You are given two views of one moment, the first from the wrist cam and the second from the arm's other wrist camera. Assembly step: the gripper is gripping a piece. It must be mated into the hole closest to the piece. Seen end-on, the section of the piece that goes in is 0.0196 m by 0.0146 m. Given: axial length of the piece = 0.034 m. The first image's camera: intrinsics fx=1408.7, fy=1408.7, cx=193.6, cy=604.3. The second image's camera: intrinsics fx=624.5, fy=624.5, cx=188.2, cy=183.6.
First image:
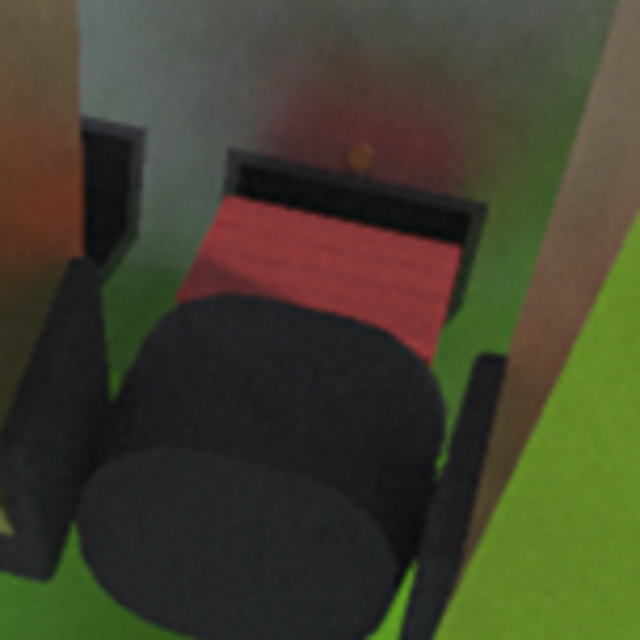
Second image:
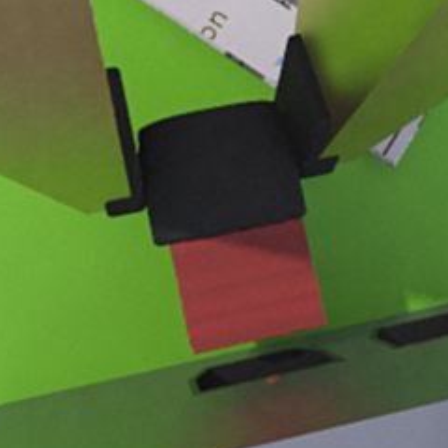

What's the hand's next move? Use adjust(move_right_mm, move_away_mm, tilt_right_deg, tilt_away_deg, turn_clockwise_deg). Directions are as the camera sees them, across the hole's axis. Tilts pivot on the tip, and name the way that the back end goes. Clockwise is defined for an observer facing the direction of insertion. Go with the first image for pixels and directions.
adjust(0.0, 0.0, 0, 0, 0)
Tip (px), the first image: [329, 296]
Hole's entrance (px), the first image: [340, 265]
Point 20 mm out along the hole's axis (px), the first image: [292, 396]
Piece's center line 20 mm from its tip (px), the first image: [278, 436]
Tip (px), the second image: [252, 333]
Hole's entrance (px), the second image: [259, 366]
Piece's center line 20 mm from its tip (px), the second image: [225, 206]
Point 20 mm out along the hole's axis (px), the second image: [232, 239]
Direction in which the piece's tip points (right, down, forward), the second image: [0.20, 0.98, -0.09]
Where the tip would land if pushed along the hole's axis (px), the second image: [259, 366]
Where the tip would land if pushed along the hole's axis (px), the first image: [340, 265]

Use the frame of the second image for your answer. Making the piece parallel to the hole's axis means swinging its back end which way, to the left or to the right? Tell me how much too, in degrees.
0°
